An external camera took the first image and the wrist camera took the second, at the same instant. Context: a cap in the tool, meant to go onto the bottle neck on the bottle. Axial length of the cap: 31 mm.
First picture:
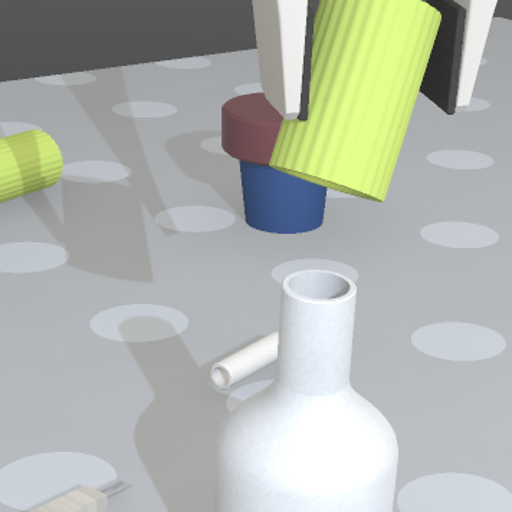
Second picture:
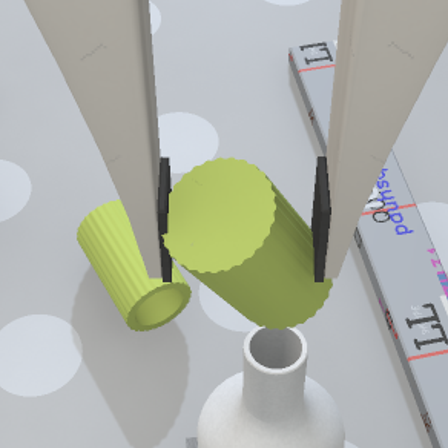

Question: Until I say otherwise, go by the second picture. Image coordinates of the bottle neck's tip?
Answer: (275, 346)

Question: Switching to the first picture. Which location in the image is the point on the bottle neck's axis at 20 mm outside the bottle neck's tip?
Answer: (327, 174)

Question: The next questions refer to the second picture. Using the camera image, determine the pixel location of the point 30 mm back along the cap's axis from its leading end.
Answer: (219, 216)

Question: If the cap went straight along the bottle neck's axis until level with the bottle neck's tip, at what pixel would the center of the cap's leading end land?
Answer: (278, 340)

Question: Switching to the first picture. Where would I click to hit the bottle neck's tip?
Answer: (319, 285)

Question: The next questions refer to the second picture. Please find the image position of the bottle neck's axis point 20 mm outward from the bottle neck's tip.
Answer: (279, 281)

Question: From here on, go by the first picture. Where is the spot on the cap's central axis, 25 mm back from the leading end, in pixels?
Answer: (373, 34)

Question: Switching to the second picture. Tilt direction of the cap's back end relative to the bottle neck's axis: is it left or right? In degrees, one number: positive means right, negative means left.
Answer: -20

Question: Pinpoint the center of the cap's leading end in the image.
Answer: (282, 278)

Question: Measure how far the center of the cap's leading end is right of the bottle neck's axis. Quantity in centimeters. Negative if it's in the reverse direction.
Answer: 0.0

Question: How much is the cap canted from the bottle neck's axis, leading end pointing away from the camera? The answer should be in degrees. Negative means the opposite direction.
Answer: 21

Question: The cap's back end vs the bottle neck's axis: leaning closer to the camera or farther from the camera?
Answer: closer

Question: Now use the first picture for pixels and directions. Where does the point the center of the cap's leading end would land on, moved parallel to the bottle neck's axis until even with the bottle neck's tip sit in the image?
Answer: (319, 289)

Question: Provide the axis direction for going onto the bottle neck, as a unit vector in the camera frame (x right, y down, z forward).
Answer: [-0.12, 0.88, 0.46]

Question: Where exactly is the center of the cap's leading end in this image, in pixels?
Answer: (326, 183)

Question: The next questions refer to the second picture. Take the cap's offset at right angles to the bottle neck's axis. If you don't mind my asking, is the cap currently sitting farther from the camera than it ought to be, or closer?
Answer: farther

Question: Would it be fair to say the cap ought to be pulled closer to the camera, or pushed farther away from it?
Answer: pulled
